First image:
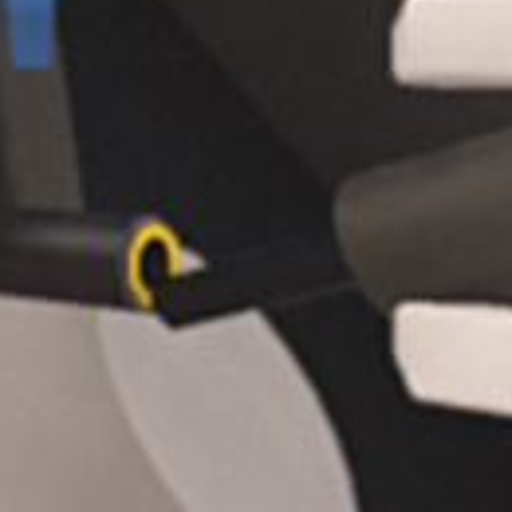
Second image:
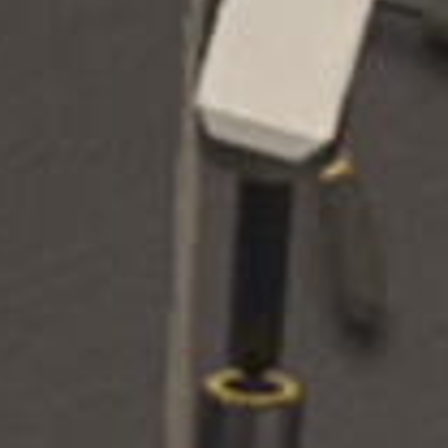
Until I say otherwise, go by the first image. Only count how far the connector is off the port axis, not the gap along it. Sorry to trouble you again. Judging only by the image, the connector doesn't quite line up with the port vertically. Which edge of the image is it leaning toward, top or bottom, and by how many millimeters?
Bottom, 2.9 mm

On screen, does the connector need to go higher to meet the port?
Yes

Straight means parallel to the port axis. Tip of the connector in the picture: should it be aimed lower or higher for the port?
higher

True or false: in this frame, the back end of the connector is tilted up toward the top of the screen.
True
